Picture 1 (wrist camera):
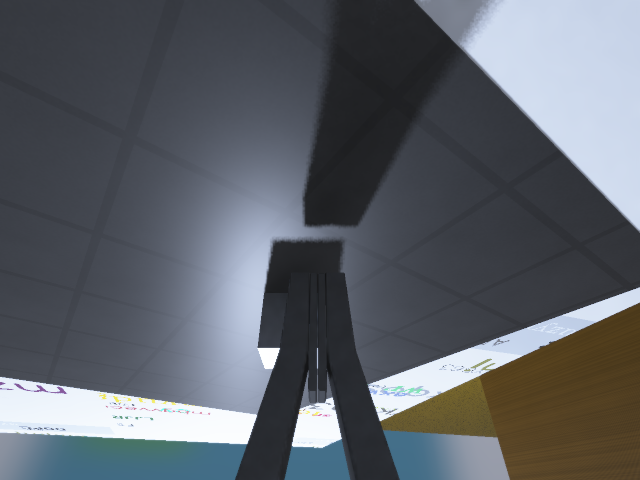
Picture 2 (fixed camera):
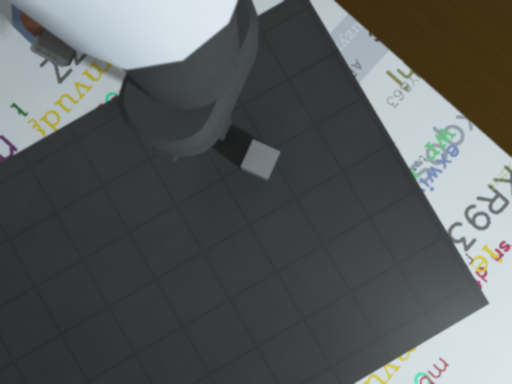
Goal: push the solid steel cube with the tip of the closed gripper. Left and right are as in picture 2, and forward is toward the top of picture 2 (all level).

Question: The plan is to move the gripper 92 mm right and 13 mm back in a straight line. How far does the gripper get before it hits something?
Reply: About 25 mm
